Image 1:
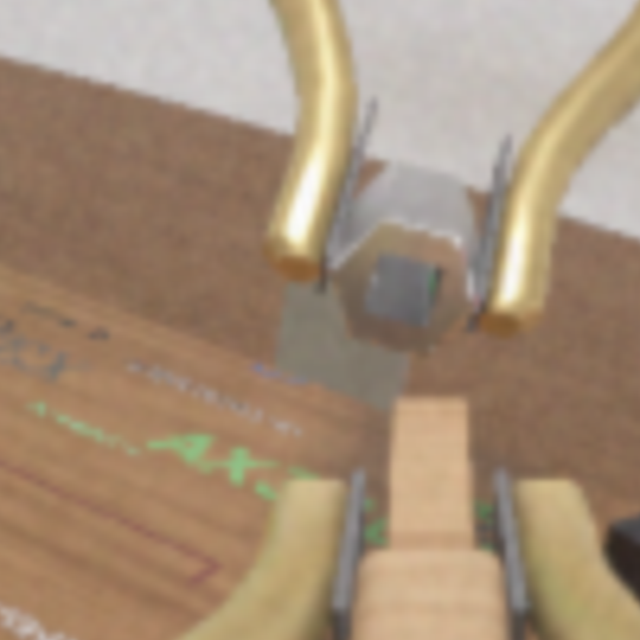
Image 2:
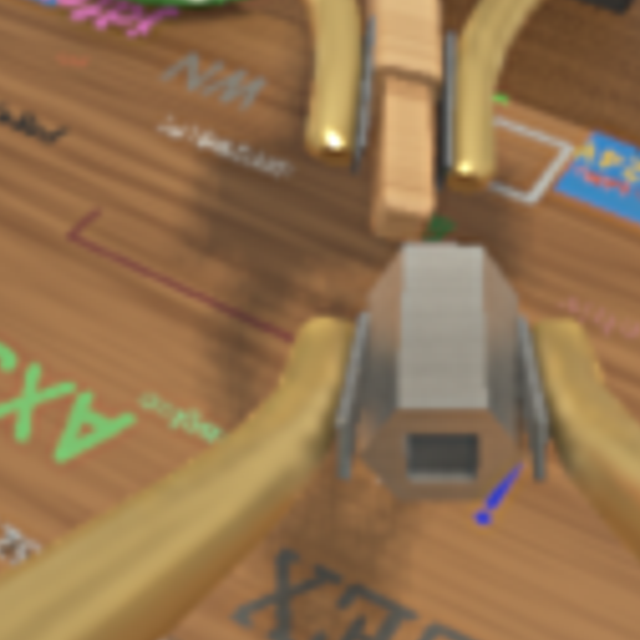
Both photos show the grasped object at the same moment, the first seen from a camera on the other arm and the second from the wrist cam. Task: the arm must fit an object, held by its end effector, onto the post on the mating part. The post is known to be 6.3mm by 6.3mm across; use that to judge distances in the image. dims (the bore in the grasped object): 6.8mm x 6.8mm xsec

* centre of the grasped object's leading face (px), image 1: (403,289)
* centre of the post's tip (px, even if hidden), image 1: (430,427)
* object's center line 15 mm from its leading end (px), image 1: (410,243)
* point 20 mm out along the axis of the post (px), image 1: (430,341)
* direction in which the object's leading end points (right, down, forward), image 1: [-0.03, 0.43, -0.90]
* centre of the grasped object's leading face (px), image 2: (442,292)
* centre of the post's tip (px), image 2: (402,224)
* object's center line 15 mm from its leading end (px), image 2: (442,396)
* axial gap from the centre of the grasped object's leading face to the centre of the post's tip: 18.7 mm
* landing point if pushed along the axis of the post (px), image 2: (437,189)
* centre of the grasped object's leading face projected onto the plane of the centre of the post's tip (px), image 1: (400,363)
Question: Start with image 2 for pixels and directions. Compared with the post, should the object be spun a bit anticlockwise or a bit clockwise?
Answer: clockwise
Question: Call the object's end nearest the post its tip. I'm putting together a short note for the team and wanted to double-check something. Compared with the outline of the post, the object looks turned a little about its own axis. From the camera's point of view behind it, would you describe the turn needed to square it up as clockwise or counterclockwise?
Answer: Clockwise
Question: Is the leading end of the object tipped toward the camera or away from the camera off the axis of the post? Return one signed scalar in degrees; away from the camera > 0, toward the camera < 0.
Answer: -1
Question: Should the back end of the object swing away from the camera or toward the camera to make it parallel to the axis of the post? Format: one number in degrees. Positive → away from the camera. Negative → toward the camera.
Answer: -1
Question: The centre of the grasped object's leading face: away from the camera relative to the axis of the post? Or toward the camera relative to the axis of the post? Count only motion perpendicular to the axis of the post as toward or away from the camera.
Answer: toward
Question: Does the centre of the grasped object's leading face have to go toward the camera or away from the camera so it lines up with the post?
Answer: away
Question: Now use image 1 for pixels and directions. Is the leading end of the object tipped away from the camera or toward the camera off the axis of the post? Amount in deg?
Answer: 1° toward
